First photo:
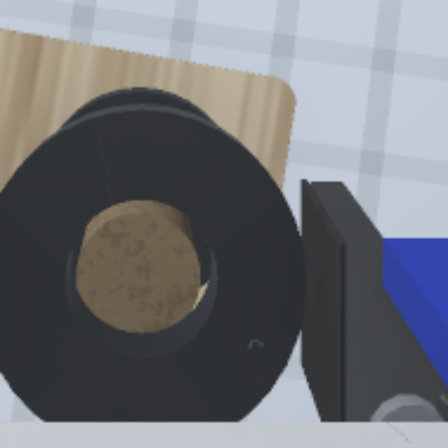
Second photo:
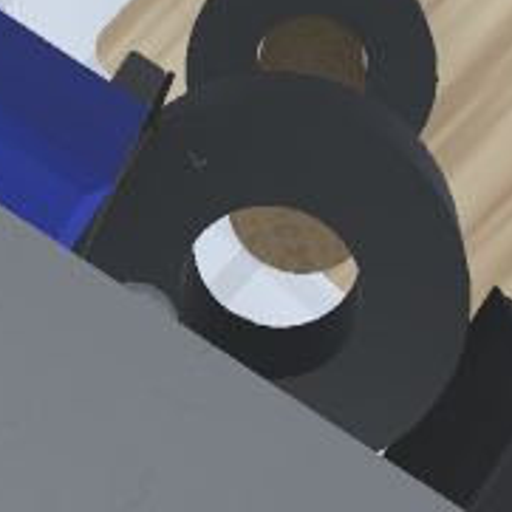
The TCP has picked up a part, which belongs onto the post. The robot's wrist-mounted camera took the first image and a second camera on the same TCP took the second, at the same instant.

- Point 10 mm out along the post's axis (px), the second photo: [297, 241]
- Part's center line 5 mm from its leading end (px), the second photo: [274, 269]

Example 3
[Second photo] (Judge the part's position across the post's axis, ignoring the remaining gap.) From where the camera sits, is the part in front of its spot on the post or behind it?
behind

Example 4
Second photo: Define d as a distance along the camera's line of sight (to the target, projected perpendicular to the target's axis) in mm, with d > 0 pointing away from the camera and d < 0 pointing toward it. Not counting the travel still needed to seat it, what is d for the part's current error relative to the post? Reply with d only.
3.1
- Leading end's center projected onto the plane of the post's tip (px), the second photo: [279, 226]

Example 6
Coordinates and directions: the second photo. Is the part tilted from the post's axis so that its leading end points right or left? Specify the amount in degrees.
1 degree right
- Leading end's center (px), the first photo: [141, 259]
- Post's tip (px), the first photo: [138, 277]
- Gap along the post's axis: 5.3 mm
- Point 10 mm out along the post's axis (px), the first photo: [138, 300]
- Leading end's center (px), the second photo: [277, 247]
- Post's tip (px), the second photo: [300, 202]
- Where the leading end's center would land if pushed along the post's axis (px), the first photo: [141, 248]
